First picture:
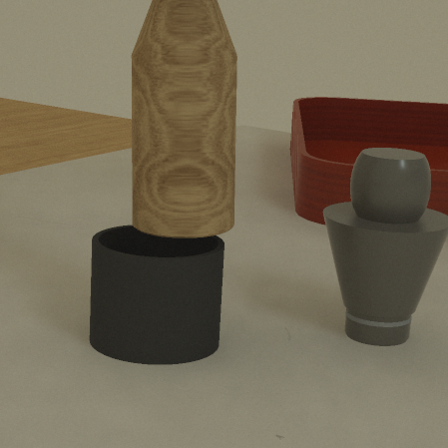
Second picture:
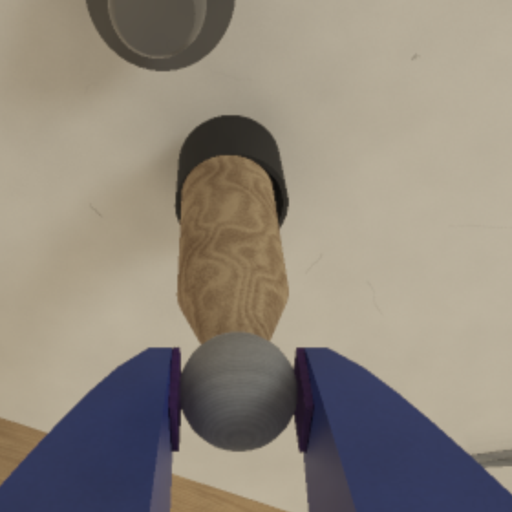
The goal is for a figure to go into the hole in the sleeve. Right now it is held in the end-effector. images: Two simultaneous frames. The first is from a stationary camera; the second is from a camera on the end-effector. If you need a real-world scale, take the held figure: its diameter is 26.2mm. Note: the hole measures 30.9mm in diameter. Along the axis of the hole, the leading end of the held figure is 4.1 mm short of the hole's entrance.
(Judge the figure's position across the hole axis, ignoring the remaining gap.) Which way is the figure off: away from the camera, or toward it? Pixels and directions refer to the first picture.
away
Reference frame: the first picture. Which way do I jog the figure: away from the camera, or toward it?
toward
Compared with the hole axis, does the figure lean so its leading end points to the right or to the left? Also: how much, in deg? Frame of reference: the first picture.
Right, 2.2°
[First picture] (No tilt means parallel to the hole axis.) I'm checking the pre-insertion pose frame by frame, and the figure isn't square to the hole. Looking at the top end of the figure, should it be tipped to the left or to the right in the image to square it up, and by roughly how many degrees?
To the right, about 2.2°
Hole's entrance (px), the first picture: [158, 240]
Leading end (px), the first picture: [183, 225]
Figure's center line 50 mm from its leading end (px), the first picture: [184, 28]
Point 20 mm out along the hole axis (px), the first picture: [161, 164]
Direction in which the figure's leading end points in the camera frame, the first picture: [-0.01, 0.96, 0.26]
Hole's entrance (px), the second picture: [231, 206]
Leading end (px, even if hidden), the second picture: [227, 195]
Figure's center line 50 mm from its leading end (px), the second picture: [233, 314]
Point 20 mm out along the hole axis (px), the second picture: [233, 244]
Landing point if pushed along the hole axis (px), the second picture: [226, 188]
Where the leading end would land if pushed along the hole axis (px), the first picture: [182, 240]
